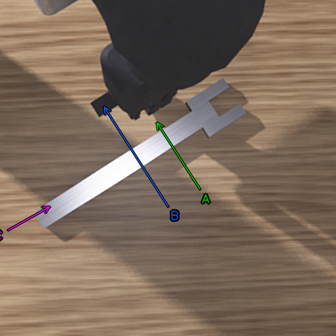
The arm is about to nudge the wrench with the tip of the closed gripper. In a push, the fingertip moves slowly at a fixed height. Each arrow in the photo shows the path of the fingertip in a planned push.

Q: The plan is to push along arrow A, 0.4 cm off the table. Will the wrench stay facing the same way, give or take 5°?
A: No.
